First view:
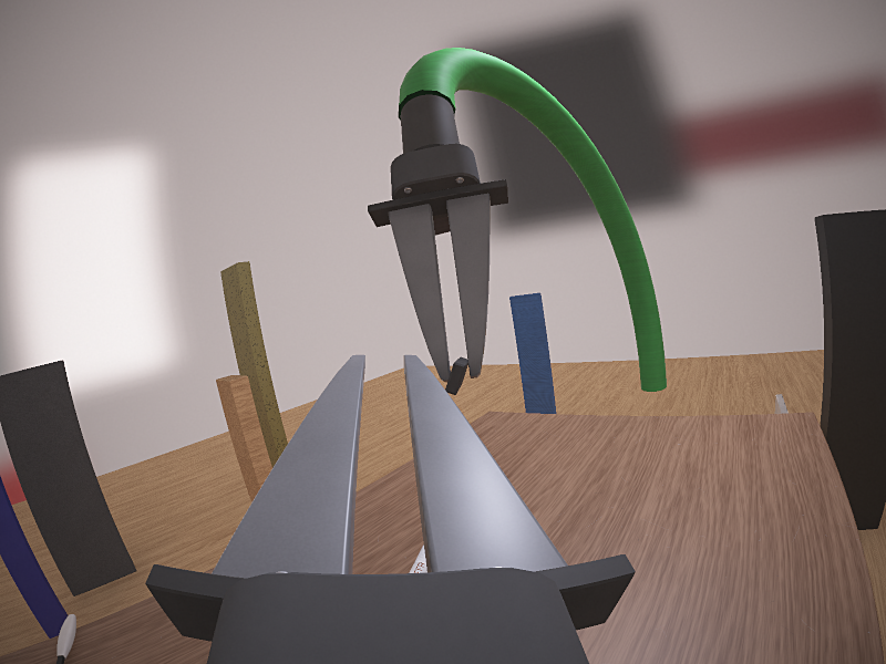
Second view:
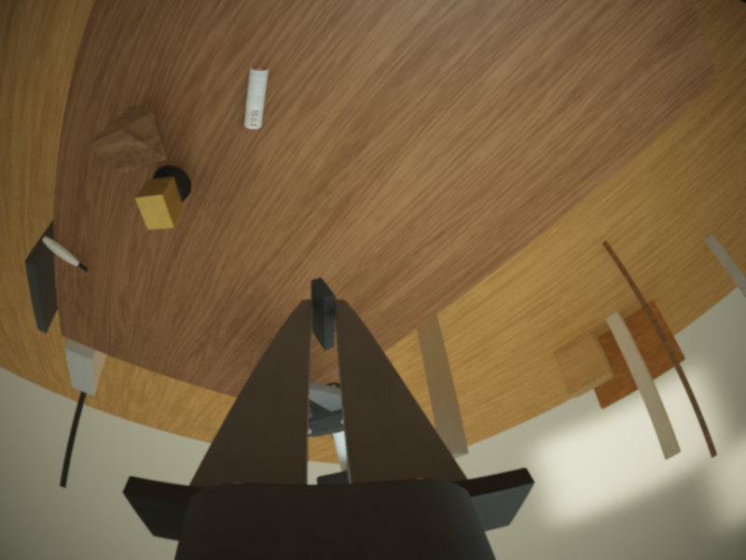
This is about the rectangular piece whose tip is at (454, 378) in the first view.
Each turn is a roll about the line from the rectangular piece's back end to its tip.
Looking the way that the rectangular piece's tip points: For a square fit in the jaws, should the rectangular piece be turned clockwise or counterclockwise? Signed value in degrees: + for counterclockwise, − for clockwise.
-26.5

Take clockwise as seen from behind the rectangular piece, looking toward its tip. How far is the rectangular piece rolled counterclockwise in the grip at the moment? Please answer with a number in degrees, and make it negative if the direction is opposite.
26.5
